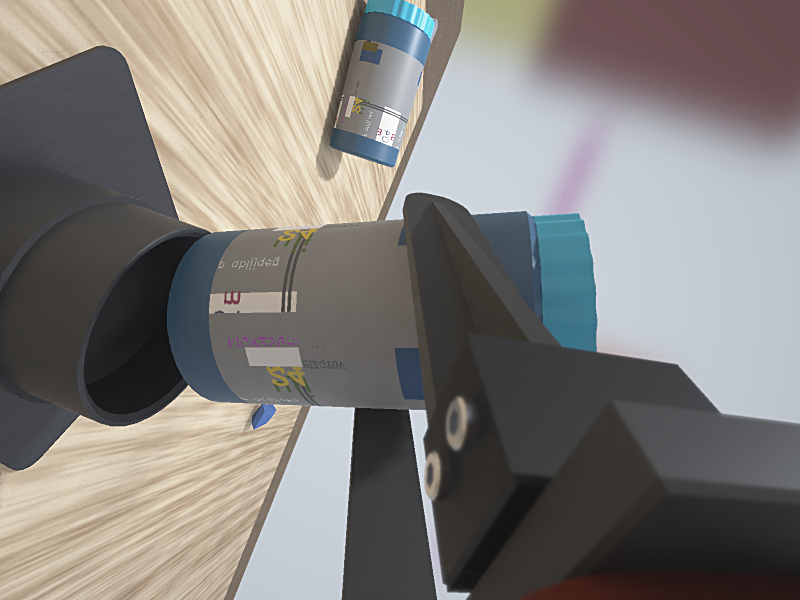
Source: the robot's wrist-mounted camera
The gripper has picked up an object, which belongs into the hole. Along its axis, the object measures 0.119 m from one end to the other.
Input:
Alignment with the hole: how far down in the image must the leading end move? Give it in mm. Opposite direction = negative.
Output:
10.0
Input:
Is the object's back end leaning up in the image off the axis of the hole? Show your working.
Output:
Leading end at (226, 316)
50 mm back along its center line: (357, 314)
If it were straight, that would be at (354, 364)
The difference has a component of 45.3 px up in the image
At about 2.92 px/mm, that's 45.3 / 2.92 = 15.5 mm
Its back end leans asin(15.5 / 50) = 18° that way, so its leading end points down in the image
Answer: yes
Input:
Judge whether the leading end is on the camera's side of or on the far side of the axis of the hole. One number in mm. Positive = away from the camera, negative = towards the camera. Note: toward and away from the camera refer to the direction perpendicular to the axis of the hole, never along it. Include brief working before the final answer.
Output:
Leading end at (226, 316), hole at (172, 326)
Gap along the axis ≈ 10.7 mm
Pushed straight in, it lands at (200, 306)
Its miss has a component of 16.0 px away from the camera
Scale that way ≈ 1.56 px/mm
Offset = 16.0 / 1.56 = 10.3 mm
Answer: 10.3
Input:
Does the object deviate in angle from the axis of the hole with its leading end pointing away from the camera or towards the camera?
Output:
away
